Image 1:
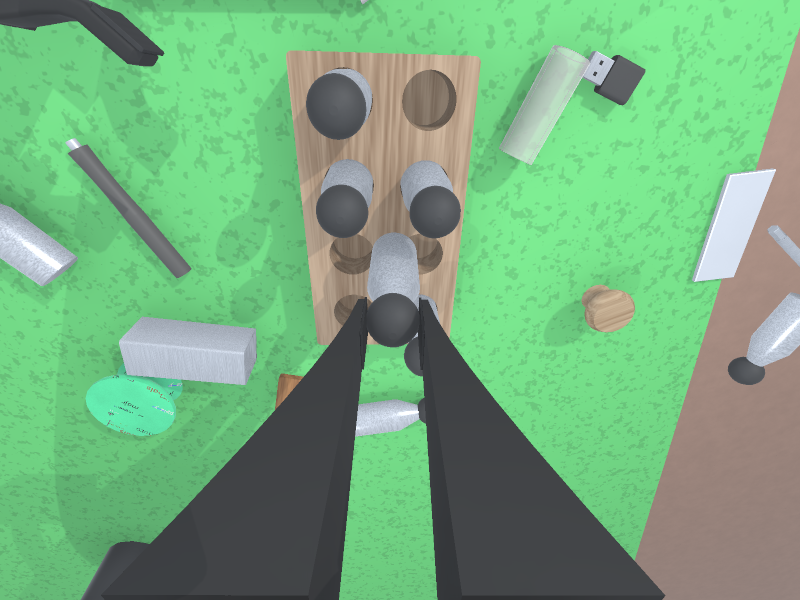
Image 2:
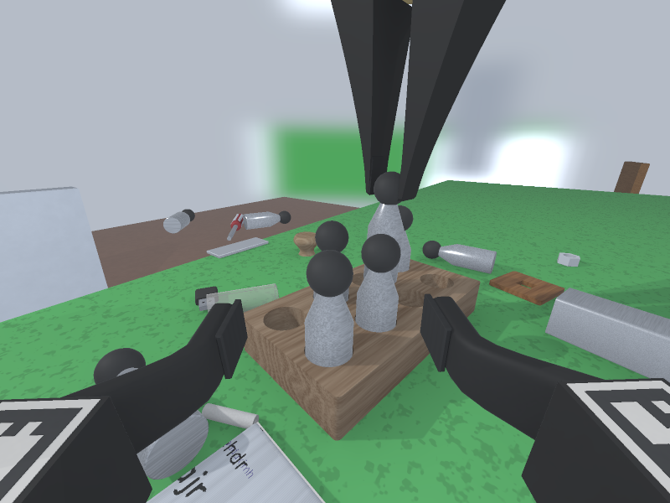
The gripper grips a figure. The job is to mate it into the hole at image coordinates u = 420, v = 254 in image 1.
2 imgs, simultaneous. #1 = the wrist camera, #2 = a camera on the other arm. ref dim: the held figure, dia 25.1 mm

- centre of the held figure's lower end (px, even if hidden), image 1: (394, 253)
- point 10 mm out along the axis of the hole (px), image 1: (422, 262)
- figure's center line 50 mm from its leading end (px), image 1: (393, 298)
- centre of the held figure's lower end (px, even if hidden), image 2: (379, 278)
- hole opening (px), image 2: (366, 279)
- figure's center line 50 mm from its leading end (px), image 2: (387, 214)
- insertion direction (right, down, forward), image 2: [-0.02, 0.94, 0.35]
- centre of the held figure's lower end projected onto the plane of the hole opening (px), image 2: (379, 287)
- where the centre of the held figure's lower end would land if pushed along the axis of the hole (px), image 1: (393, 247)
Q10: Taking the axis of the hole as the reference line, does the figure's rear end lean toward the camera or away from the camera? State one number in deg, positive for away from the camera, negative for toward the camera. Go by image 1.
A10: -0.5
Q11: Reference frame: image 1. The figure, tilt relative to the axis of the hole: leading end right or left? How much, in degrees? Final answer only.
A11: right, 2.5°
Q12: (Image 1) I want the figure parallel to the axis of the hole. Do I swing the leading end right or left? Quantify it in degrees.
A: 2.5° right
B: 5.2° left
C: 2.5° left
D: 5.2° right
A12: C
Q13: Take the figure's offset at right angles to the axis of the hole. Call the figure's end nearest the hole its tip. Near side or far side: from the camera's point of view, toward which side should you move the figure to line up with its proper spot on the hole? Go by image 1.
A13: Far side
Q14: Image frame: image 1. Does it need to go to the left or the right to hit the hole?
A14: right
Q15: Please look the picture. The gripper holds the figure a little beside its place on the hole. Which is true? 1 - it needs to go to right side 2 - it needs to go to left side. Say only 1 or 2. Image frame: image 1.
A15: 1
